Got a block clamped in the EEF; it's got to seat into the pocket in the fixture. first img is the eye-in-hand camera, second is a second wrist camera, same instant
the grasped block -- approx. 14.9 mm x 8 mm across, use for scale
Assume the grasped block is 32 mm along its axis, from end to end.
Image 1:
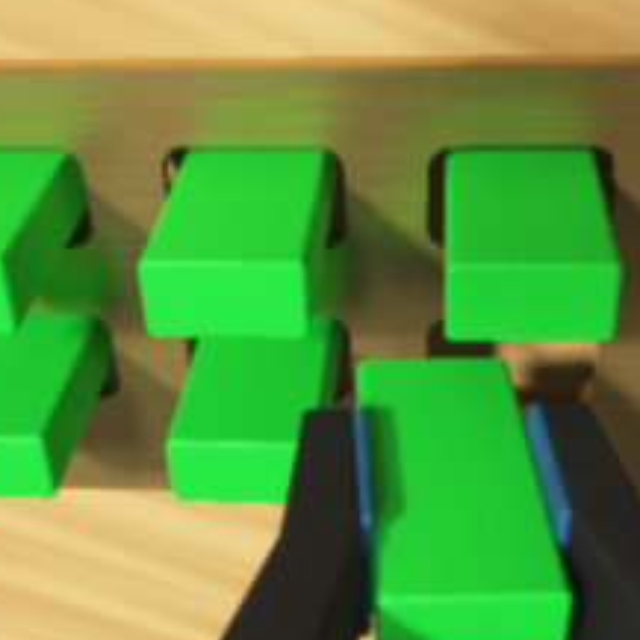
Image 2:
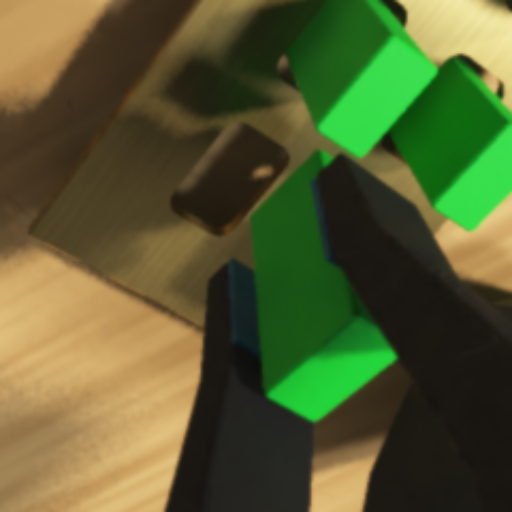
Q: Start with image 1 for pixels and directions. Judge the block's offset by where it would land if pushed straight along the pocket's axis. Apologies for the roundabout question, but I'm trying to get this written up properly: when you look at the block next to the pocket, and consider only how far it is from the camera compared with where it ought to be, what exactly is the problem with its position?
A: It's too close to the camera
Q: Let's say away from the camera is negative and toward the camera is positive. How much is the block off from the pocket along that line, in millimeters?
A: +5.5 mm
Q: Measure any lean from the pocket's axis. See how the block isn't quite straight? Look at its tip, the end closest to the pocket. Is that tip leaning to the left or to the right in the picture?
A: Left
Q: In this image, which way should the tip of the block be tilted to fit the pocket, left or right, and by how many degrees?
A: Right, 6 degrees
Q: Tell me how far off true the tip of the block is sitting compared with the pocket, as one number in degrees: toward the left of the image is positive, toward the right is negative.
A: 6°
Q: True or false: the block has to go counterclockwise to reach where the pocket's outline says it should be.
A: True.
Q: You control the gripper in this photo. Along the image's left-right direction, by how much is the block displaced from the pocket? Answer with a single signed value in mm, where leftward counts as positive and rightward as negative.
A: +8.4 mm
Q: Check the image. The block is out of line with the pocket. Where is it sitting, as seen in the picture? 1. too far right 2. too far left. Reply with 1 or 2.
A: 2
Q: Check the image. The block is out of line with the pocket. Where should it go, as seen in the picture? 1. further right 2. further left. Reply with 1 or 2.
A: 1
